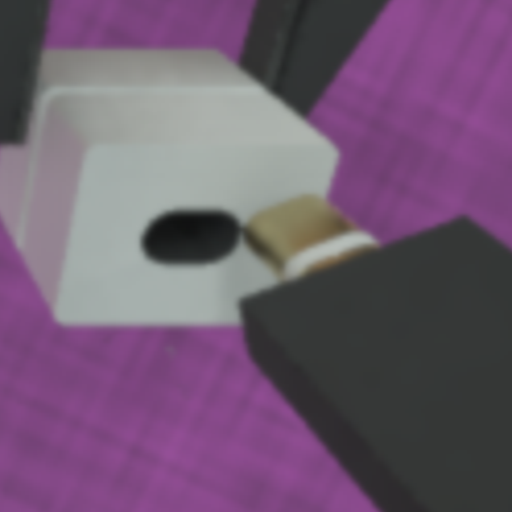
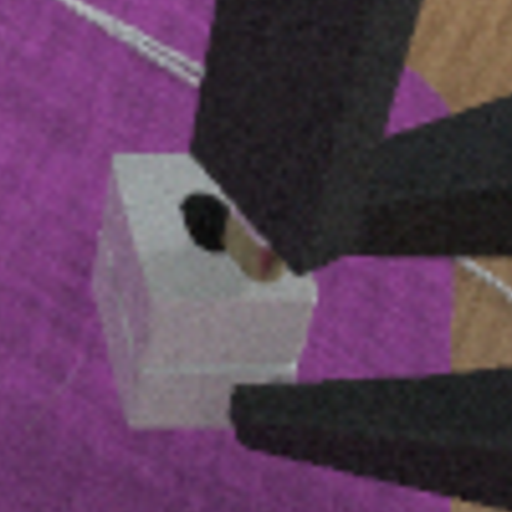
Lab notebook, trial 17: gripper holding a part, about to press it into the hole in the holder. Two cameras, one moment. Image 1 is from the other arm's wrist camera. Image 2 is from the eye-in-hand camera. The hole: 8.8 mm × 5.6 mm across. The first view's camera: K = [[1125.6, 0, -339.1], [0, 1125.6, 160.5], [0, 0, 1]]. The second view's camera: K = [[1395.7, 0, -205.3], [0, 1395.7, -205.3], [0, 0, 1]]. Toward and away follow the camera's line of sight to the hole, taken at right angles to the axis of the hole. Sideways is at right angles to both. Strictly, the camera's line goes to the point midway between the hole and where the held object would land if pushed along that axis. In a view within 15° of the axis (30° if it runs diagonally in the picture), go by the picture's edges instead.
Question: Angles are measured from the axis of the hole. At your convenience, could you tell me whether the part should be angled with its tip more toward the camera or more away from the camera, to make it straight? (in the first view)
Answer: Away
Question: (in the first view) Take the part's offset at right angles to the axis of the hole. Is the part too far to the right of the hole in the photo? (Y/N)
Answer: Y
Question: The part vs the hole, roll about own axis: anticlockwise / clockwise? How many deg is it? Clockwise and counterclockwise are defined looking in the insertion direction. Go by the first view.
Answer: Anticlockwise, 23°
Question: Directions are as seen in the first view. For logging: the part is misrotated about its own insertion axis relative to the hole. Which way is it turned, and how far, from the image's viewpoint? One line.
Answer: counterclockwise 23 degrees
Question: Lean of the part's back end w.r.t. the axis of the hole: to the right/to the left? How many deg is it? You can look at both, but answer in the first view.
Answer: Right, 2°
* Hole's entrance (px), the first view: (191, 237)
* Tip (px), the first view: (284, 221)
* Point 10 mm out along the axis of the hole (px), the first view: (242, 300)
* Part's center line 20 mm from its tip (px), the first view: (443, 372)
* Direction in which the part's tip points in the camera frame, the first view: [-0.09, -0.49, 0.87]
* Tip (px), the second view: (252, 256)
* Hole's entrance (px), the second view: (209, 222)
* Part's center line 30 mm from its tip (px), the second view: (295, 70)
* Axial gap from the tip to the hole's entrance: 0.19 cm
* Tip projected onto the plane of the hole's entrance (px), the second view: (249, 268)
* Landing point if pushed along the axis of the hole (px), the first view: (273, 211)
